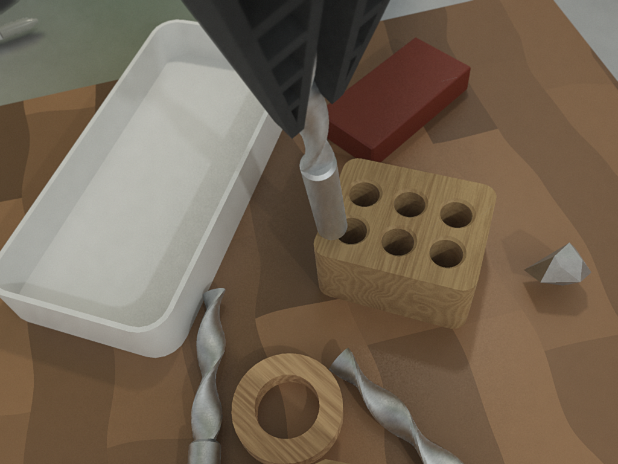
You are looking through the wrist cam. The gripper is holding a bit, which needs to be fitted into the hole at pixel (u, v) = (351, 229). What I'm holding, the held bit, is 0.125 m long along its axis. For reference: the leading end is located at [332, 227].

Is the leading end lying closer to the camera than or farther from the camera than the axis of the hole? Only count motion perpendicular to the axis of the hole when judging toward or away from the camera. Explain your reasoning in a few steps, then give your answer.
Leading end at [332, 227], hole at [351, 229]
Gap along the axis ≈ 4.6 mm
Pushed straight in, it lands at [332, 233]
Its miss has a component of 3.0 px closer to the camera
Scale that way ≈ 1.91 px/mm
Offset = 3.0 / 1.91 = 1.6 mm
So: Closer
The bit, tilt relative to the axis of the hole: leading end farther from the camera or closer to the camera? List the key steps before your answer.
If it were straight, the bit would be seen about 35° from end-on
It's seen about 24° from end-on
Its upper end leans 35 - 24 = 11° closer to the camera, so its leading end points farther from the camera
So: Farther
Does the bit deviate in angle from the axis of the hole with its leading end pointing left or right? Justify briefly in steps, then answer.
Leading end at [332, 227]
50 mm back along its center line: [319, 171]
If it were straight, that would be at [326, 148]
The difference has a component of 7.6 px left
At about 2.8 px/mm, that's 7.6 / 2.8 = 2.7 mm
Its upper end leans asin(2.7 / 50) = 3° that way, so its leading end points right
So: Right
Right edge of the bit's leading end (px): [344, 226]
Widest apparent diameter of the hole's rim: 32 px
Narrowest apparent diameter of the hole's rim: 26 px
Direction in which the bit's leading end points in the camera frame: [0.13, 0.40, 0.91]
